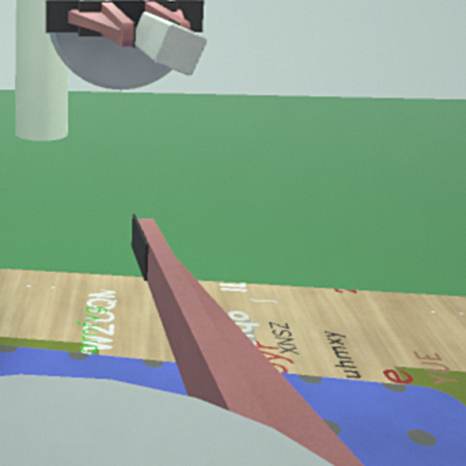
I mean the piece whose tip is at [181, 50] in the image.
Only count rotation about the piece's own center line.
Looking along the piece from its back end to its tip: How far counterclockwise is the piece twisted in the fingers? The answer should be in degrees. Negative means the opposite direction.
22
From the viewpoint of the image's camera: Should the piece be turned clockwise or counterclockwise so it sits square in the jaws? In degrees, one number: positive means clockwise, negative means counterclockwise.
-22
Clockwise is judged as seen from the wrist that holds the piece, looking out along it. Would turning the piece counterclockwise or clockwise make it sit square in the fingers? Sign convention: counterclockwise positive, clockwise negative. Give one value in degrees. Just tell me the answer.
-22
